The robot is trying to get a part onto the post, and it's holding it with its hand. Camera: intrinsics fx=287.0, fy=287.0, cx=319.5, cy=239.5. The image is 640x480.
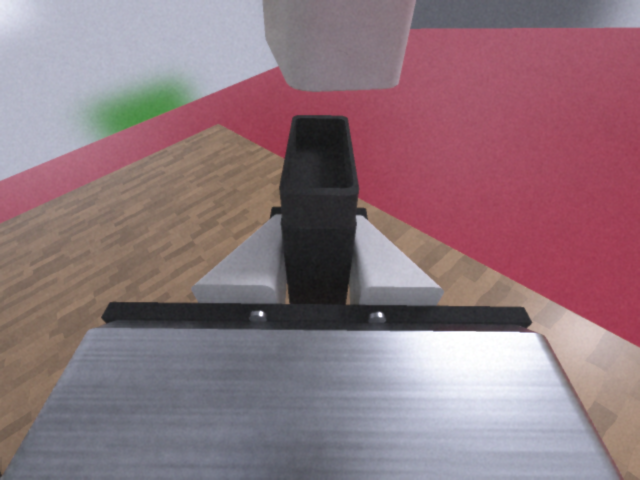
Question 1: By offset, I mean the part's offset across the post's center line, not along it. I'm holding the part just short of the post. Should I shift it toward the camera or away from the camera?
I should shift it toward the camera.
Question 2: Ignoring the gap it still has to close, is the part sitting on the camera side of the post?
No
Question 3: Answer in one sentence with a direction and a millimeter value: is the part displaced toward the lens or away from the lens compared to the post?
It is displaced 10 mm away from the lens.
